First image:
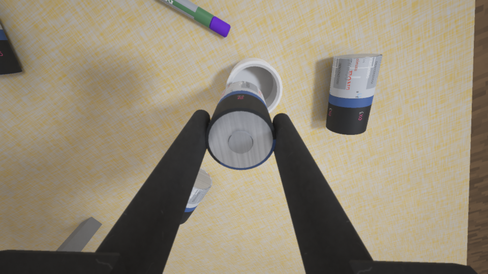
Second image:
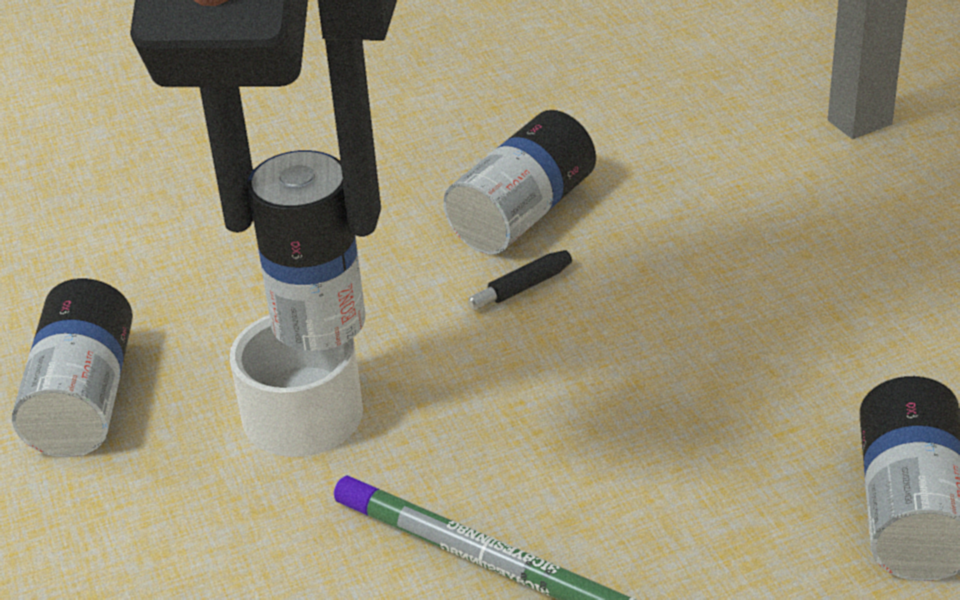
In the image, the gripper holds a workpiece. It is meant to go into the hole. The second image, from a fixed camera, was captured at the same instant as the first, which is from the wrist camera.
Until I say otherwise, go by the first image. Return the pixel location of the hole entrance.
(254, 91)
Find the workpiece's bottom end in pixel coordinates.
(242, 103)
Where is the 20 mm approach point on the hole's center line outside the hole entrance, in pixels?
(255, 98)
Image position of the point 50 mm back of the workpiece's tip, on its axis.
(241, 131)
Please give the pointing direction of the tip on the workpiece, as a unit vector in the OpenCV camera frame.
[0.00, -0.45, 0.89]
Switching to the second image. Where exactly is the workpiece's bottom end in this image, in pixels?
(318, 320)
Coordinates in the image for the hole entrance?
(292, 349)
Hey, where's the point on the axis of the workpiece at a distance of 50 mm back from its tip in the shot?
(301, 205)
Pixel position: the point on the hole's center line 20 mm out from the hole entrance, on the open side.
(284, 305)
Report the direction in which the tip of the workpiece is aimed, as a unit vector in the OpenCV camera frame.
[0.05, 0.77, 0.64]
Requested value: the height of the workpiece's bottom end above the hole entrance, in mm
6.9 mm
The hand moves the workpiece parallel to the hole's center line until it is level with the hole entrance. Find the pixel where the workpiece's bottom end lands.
(320, 335)
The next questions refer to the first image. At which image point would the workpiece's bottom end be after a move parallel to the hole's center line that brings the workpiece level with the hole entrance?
(242, 100)
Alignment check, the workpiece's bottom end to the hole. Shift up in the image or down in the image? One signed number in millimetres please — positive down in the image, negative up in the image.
-7.4
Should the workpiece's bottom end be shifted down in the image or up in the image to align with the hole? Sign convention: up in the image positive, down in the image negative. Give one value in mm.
+7.4
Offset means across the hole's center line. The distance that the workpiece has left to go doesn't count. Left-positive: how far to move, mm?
-9.0 mm
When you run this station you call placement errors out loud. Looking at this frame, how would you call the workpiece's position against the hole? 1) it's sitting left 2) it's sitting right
1
